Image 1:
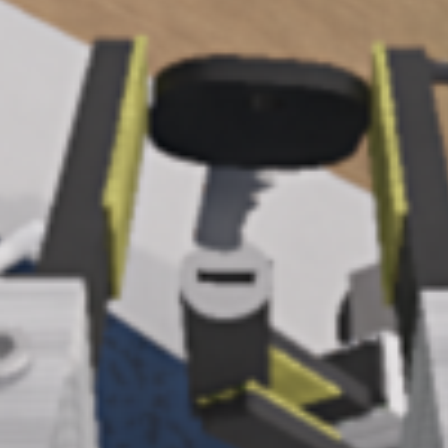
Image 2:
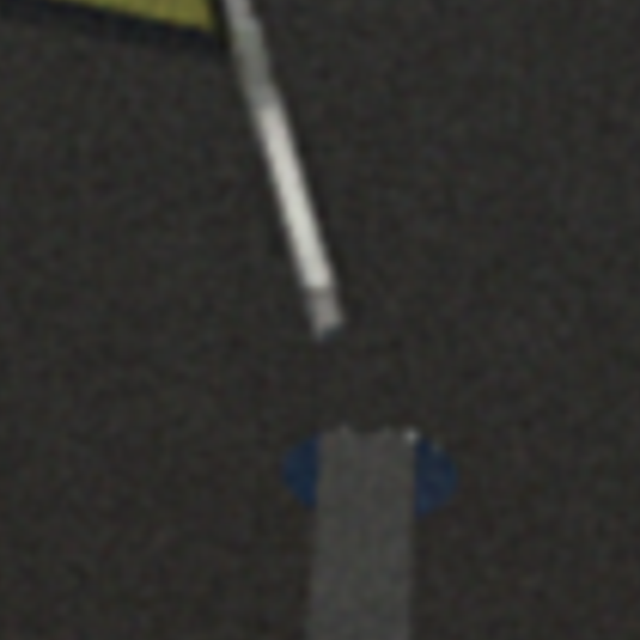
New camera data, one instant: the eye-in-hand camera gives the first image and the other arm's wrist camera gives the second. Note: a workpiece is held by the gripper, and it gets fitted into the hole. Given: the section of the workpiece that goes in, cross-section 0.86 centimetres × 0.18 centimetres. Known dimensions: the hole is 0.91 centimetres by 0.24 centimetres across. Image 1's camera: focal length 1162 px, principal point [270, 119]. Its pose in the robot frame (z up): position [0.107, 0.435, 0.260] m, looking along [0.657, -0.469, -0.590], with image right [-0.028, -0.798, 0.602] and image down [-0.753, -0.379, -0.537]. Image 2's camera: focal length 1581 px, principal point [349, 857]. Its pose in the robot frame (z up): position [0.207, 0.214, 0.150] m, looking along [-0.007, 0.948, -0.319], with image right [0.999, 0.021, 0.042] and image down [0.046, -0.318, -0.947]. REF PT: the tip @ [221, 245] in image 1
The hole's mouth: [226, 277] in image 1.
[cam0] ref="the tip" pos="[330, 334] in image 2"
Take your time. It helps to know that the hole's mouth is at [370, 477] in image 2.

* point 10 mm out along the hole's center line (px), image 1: [225, 238]
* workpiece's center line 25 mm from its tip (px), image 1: [238, 184]
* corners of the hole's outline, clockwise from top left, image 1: [197, 270], [256, 271], [256, 284], [196, 283]
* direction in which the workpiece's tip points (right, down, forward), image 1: [-0.12, 0.40, 0.91]
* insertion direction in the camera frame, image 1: [-0.01, 0.66, 0.75]
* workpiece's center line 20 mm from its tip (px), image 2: [272, 134]
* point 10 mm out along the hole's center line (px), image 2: [375, 374]
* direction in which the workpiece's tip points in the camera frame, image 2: [0.26, 0.95, -0.19]
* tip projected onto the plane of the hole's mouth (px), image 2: [320, 477]
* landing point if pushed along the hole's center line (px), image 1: [224, 300]
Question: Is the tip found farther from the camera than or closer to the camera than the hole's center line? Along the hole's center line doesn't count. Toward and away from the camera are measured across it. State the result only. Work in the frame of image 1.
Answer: closer
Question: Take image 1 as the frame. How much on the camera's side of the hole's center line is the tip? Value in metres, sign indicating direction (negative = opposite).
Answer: 0.004
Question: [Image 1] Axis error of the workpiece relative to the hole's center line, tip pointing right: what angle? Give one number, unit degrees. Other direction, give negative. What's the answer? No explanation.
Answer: -6
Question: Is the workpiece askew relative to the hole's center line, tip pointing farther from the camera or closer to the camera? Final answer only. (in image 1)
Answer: farther
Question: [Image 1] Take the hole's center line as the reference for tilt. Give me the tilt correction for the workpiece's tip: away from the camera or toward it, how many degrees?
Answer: Toward the camera, 18°
